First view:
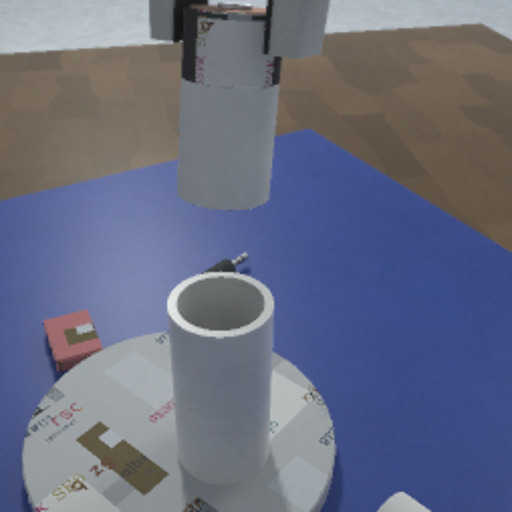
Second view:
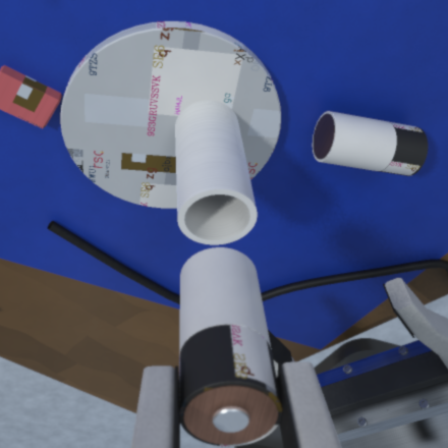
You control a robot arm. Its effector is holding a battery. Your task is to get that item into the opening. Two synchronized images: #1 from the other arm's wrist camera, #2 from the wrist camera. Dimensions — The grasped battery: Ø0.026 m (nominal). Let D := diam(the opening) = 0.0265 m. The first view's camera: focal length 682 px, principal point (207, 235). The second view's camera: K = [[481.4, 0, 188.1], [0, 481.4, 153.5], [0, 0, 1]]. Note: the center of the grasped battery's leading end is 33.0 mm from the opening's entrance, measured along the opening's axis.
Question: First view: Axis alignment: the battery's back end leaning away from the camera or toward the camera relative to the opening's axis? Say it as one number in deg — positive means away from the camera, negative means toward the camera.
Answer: +10
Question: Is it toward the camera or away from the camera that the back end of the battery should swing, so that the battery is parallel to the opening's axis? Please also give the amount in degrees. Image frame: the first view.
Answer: 10 degrees toward
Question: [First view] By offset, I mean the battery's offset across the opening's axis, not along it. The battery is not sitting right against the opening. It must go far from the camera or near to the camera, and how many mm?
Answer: Near to the camera, by 6.5 mm.
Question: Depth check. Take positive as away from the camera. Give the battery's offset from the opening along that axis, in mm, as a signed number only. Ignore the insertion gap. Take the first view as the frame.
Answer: +6.5
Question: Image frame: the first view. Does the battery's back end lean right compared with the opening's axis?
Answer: Yes
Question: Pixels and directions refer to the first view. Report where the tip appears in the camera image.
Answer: (222, 194)
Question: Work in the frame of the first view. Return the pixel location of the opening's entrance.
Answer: (220, 302)
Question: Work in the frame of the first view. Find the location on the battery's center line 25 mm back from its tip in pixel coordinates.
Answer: (228, 106)
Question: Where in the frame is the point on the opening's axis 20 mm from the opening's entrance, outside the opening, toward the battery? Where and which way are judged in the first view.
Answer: (219, 246)
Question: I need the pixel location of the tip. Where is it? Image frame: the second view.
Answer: (218, 276)
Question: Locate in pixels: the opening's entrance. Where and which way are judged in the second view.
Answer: (217, 218)
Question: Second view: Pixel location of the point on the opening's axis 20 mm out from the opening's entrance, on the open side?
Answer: (221, 257)
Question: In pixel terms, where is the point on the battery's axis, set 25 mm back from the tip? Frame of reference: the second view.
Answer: (223, 335)
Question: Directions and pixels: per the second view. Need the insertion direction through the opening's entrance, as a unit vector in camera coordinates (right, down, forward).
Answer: [-0.04, -0.62, 0.78]
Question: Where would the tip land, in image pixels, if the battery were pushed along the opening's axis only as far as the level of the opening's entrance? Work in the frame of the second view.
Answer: (211, 207)
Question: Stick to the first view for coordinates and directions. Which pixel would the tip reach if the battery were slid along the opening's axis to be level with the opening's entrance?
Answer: (224, 289)
